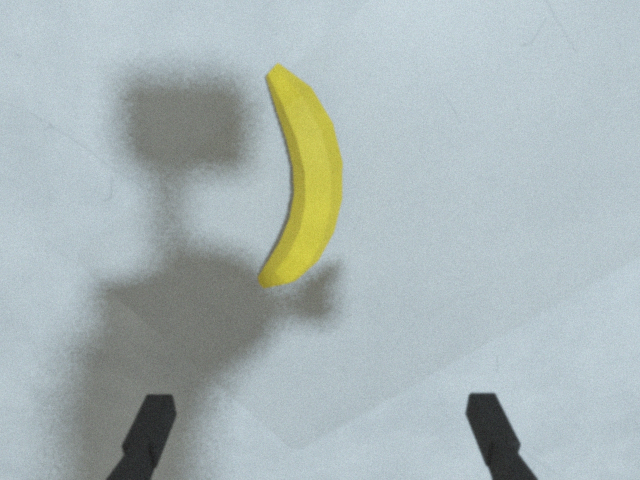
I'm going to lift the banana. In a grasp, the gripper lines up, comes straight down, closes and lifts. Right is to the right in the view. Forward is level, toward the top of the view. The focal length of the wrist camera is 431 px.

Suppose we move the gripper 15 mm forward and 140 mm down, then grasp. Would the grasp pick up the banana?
Yes.

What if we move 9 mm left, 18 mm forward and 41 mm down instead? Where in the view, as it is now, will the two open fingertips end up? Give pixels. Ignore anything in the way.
[176, 276] and [409, 275]

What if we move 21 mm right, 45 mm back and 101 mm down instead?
[285, 323] and [435, 322]
